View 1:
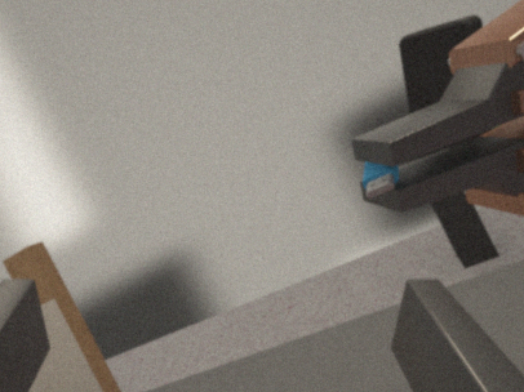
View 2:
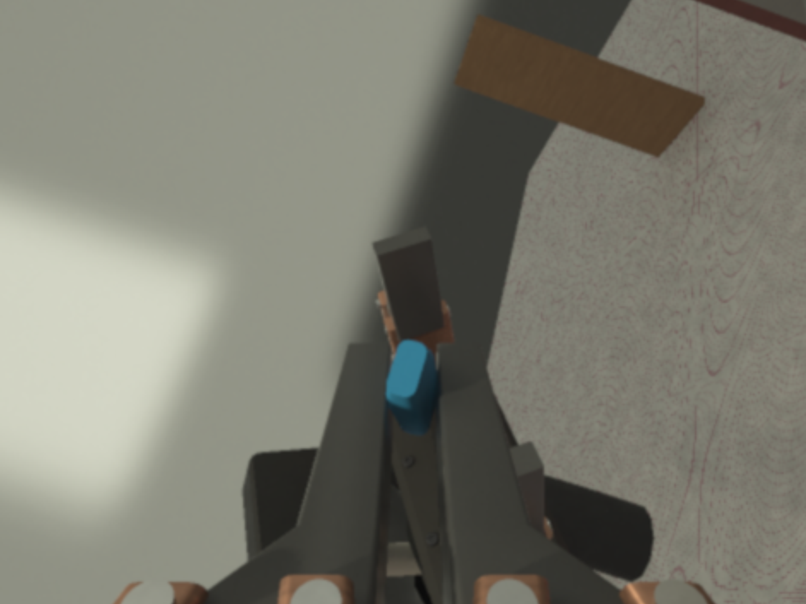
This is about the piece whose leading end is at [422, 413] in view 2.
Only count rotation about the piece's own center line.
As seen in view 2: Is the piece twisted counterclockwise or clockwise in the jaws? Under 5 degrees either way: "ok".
clockwise
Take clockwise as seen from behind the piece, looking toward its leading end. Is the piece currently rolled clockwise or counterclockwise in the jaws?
clockwise
